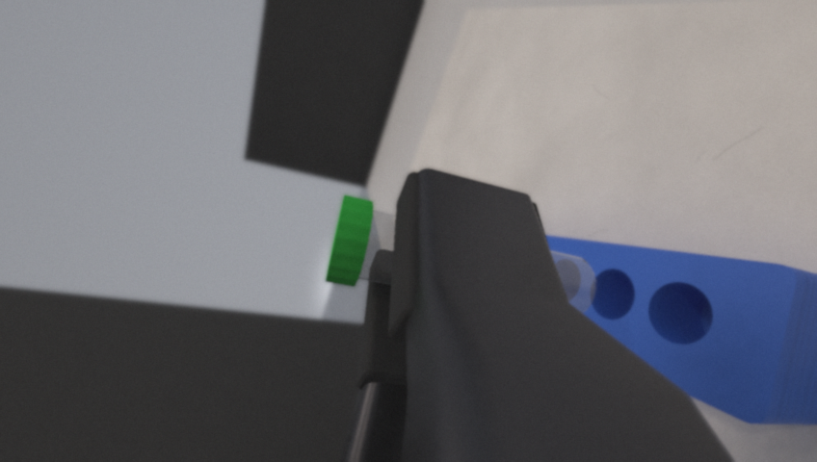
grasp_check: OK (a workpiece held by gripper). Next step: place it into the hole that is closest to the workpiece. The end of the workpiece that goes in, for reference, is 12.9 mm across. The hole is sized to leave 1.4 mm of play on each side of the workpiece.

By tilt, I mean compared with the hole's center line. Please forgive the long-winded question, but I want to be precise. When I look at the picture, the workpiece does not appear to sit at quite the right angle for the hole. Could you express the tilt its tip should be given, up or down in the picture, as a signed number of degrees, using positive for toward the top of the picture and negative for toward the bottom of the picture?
+2°
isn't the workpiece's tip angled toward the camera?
yes
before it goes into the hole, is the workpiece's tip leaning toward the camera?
yes
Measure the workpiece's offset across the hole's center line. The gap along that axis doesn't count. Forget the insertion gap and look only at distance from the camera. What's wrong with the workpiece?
Too close to the camera.
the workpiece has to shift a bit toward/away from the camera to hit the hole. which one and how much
away, 4.4 mm
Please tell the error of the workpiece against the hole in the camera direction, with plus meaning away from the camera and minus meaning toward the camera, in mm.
-4.4 mm
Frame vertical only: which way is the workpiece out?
Toward the top
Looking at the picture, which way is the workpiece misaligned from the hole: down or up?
Up
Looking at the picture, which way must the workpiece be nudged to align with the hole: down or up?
Down
